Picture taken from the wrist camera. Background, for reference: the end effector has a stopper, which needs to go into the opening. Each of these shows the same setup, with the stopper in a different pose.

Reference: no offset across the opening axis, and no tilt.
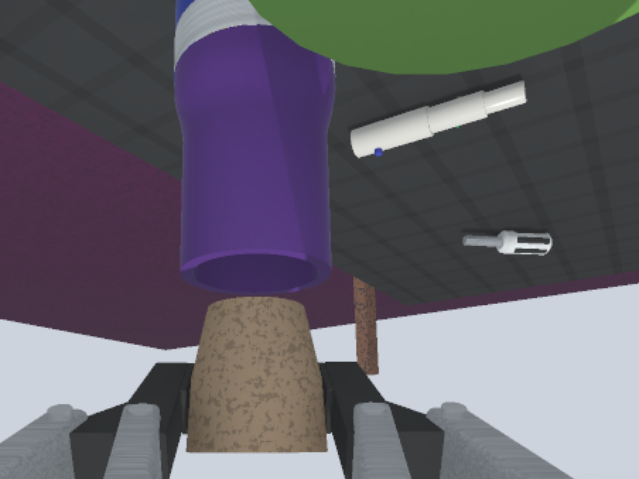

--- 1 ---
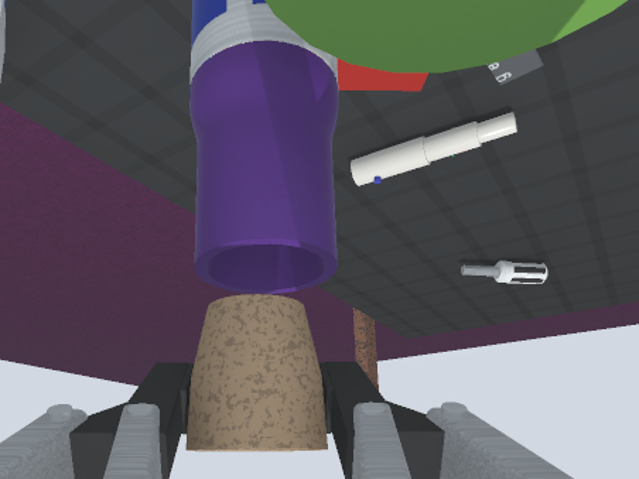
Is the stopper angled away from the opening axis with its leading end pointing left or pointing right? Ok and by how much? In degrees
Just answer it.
0°
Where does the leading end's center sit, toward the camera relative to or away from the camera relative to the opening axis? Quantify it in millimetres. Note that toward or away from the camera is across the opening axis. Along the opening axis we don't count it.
toward, 5.7 mm
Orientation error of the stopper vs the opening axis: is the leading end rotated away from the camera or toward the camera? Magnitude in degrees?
toward, 3°
